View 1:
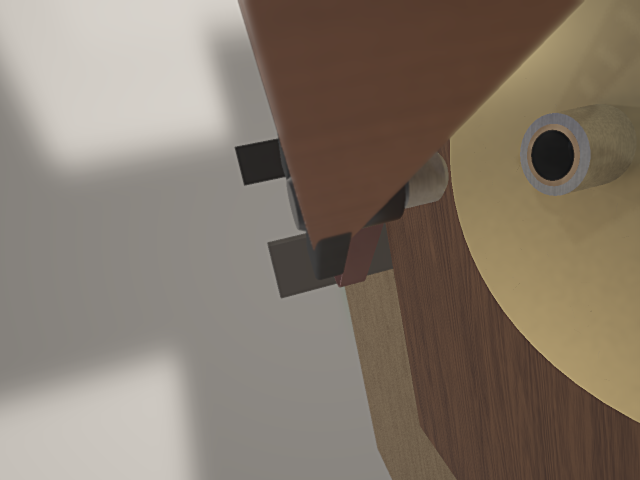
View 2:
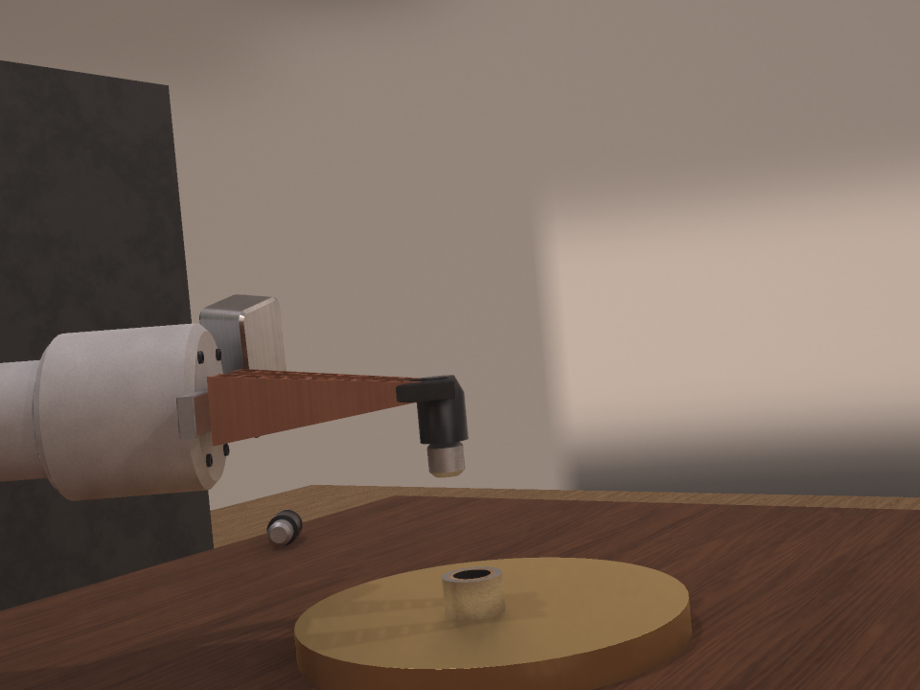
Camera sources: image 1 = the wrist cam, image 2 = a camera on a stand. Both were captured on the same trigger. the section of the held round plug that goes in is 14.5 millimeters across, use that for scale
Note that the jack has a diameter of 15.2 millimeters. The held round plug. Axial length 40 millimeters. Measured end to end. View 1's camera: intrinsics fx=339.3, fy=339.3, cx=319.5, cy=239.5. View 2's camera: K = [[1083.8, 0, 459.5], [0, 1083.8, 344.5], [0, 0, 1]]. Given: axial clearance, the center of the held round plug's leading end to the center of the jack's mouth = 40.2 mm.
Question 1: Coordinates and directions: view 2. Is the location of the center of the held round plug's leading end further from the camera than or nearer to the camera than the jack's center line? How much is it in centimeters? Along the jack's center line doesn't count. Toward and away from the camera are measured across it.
further, 0.08 cm
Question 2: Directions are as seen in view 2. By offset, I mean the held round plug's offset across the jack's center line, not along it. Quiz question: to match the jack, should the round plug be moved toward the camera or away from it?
Toward it
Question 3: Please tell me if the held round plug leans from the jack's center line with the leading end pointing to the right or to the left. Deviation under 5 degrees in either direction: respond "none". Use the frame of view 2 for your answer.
none
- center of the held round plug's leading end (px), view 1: [437, 172]
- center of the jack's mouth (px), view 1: [551, 155]
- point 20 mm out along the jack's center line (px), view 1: [492, 169]
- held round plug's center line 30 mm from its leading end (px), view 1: [329, 197]
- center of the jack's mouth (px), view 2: [471, 574]
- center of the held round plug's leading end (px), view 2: [447, 475]
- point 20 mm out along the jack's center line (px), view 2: [467, 524]
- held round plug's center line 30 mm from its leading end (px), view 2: [440, 400]
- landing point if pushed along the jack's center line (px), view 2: [456, 575]
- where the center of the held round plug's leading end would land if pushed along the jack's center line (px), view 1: [566, 143]
